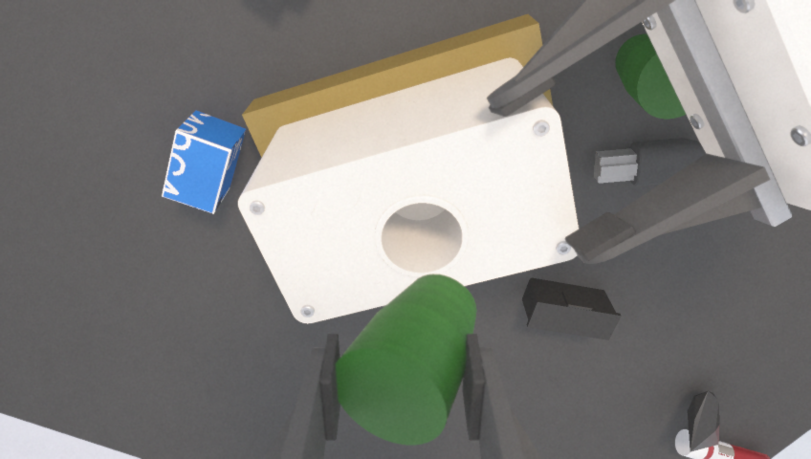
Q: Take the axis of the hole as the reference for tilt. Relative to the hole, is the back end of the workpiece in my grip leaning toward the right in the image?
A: No

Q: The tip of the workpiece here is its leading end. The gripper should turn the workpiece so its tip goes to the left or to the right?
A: So the tip goes to the left.

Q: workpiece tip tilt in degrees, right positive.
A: 22

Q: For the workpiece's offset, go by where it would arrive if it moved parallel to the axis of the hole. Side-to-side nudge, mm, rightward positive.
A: -4.1 mm

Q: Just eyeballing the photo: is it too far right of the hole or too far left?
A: It's too far right.

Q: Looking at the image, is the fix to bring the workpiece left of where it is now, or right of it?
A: The fix is to bring it left.

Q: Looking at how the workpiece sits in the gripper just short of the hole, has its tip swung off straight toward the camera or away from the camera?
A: Its tip has swung 2° away from the camera.

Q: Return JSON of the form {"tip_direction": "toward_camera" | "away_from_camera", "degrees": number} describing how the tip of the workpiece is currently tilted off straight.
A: {"tip_direction": "away_from_camera", "degrees": 2}

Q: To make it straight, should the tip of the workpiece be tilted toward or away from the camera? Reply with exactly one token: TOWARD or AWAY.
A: TOWARD

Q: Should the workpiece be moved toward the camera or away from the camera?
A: toward the camera
